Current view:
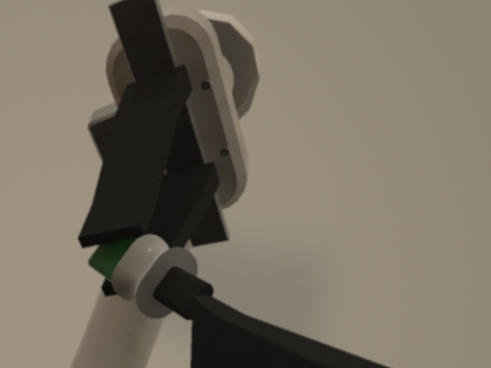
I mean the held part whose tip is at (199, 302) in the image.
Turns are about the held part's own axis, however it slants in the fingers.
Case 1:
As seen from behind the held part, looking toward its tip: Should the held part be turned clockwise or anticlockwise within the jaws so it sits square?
Anticlockwise
